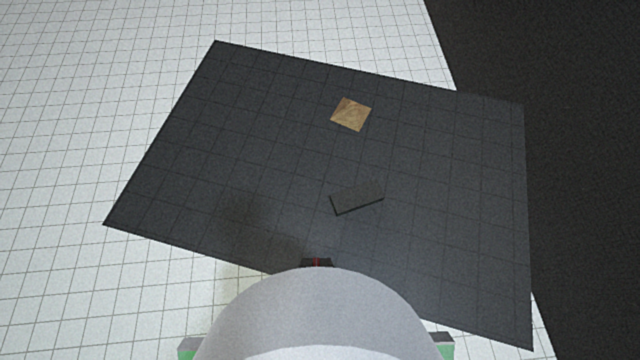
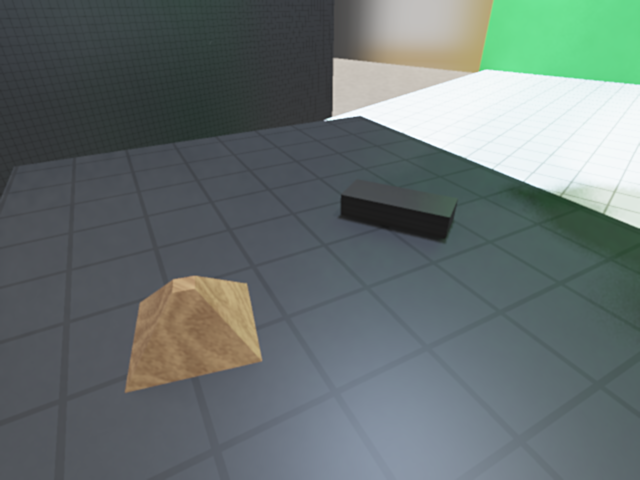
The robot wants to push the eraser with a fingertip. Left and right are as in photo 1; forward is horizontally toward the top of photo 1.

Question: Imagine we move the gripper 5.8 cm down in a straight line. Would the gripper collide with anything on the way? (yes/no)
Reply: no
